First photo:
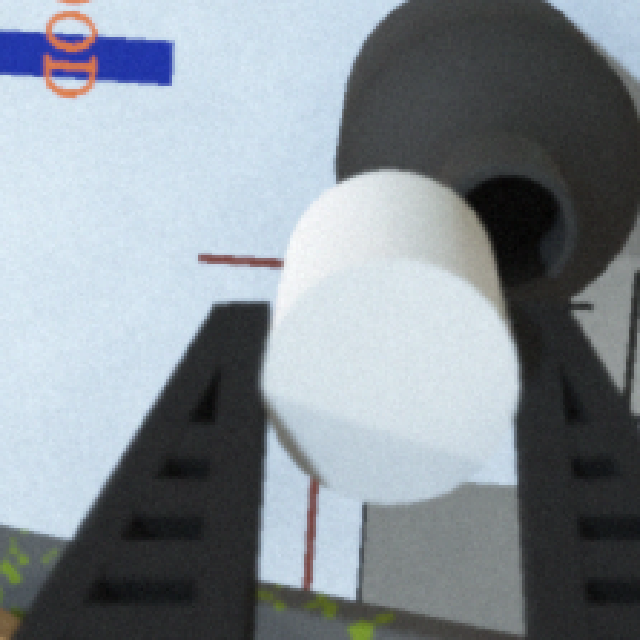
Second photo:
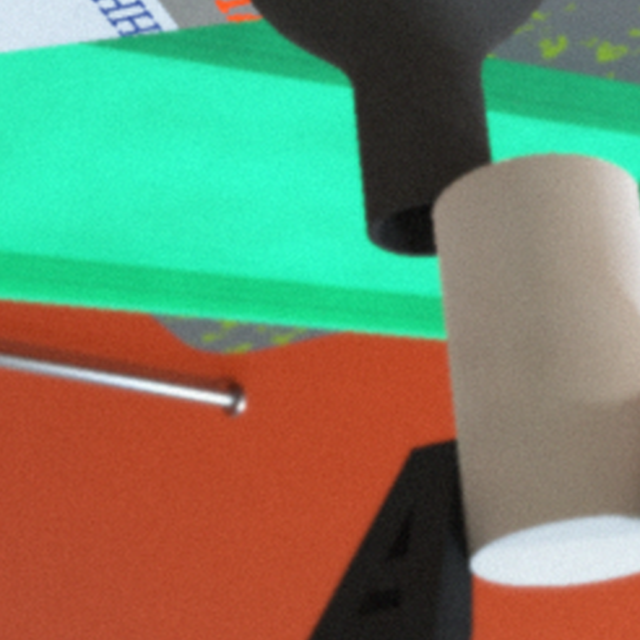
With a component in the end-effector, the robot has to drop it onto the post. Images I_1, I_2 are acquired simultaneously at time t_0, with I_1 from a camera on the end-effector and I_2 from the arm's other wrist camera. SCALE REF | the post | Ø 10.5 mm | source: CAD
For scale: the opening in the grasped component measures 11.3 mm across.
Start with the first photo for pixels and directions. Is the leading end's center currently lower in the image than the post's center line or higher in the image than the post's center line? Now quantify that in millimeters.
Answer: lower, 2.8 mm
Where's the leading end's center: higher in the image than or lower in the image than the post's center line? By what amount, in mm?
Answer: lower, 2.8 mm
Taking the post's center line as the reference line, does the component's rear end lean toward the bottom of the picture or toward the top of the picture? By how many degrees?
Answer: down, 1°
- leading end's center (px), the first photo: (389, 272)
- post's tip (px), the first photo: (508, 231)
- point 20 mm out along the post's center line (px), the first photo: (527, 296)
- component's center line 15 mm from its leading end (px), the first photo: (390, 327)
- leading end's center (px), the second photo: (535, 202)
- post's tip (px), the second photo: (433, 228)
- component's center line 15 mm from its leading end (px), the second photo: (560, 386)
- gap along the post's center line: 1.3 mm
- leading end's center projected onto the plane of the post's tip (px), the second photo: (533, 187)
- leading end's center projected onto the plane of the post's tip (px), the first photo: (389, 268)
